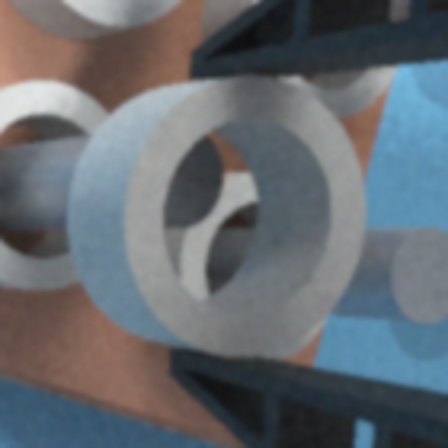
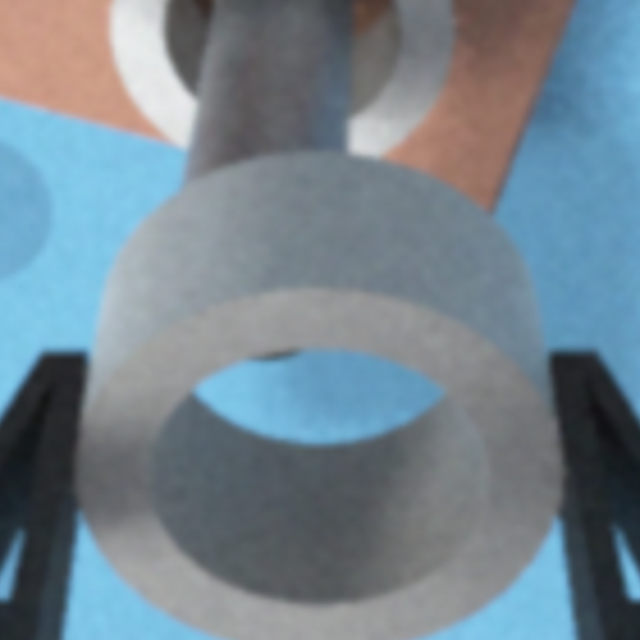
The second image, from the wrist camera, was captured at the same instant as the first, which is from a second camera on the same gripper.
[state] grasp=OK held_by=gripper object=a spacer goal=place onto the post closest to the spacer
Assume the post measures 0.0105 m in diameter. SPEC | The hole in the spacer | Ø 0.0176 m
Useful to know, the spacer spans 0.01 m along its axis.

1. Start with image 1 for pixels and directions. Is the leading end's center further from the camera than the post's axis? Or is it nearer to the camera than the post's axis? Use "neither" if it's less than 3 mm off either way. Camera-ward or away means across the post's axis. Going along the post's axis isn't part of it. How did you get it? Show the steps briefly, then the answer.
Image 1: leading end at [180, 215], post at [180, 176]
Image 2: leading end at [319, 326], post at [253, 288]
Let g be the gap along the axis, d the offset away from image 1's camera, and s the offset downward in image 1
s ≈ 3.9 mm
In image 1 it looks -0.1 mm out along the axis: 0.61 g + 0.79 d - 0.02 s = -0.1
In image 2 it looks 1.6 mm out along the axis: 0.67 g - 0.73 d - 0.14 s = 1.6
Solving: g = 1.7 mm, d = -1.4 mm
Answer: neither
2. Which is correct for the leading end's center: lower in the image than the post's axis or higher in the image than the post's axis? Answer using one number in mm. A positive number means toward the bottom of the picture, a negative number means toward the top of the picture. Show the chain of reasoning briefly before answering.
Leading end at [180, 215], post at [180, 176]
Gap along the axis ≈ 1.7 mm
Pushed straight on, it lands at [170, 215]
Its miss has a component of 39.0 px toward the bottom of the picture
Scale that way ≈ 10.11 px/mm
Offset = 39.0 / 10.11 = 3.9 mm
Answer: 3.9
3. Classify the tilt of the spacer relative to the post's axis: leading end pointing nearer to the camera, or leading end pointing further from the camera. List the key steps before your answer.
If it were straight, the spacer would be seen about 37° from end-on
It's seen about 35° from end-on
Its back end leans 37 - 35 = 2° nearer to the camera, so its leading end points further from the camera
Answer: Further
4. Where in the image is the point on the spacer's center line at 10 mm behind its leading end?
[248, 217]
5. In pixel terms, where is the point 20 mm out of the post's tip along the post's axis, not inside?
[336, 164]
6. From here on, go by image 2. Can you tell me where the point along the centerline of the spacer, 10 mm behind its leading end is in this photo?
[318, 480]
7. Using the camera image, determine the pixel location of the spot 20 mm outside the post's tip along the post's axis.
[217, 603]
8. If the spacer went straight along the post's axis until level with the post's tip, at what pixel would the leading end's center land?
[321, 304]
